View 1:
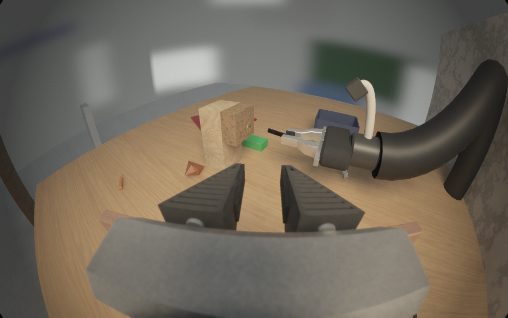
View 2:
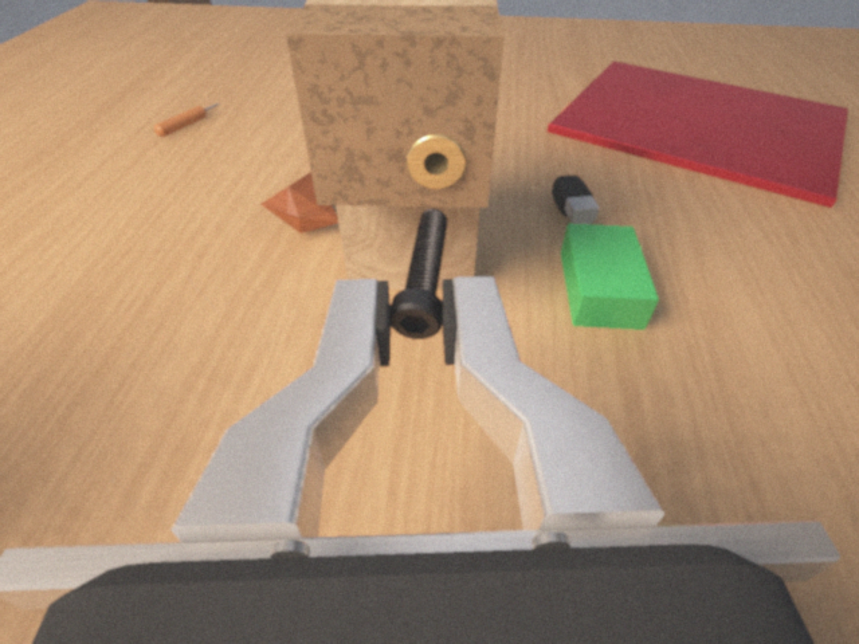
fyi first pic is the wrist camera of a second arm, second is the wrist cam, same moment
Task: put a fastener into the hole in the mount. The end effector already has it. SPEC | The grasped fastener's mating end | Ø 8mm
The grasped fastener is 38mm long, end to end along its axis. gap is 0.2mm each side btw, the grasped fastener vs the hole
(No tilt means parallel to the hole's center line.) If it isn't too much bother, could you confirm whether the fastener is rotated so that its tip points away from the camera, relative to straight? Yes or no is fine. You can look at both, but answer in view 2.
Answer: No

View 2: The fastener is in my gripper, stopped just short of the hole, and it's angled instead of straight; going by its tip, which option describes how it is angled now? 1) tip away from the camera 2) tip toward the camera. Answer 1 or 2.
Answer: 2

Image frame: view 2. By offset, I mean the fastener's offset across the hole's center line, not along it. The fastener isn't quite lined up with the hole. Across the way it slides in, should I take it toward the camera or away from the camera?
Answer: away

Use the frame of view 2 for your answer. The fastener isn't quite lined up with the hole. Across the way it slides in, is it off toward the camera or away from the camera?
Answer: toward

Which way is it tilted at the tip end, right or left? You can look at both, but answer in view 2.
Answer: right

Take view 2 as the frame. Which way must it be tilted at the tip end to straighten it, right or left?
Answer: left
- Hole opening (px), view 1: (249, 127)
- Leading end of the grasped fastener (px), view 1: (268, 130)
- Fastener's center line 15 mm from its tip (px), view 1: (276, 132)
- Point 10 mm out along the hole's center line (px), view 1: (254, 128)
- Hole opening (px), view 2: (436, 163)
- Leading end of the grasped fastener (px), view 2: (433, 219)
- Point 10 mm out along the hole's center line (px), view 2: (435, 180)
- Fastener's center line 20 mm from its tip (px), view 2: (424, 270)
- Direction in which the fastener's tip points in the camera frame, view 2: [0.12, -0.76, 0.64]
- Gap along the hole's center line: 36.0 mm
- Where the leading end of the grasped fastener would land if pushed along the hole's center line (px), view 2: (435, 154)
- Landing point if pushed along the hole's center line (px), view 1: (249, 126)

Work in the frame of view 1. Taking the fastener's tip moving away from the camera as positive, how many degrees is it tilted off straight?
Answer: 4°

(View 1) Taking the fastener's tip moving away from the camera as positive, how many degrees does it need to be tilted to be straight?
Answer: -4°

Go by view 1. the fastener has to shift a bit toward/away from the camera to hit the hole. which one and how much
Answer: away, 1.6 mm

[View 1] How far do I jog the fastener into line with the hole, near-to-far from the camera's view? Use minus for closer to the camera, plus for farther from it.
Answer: +1.6 mm
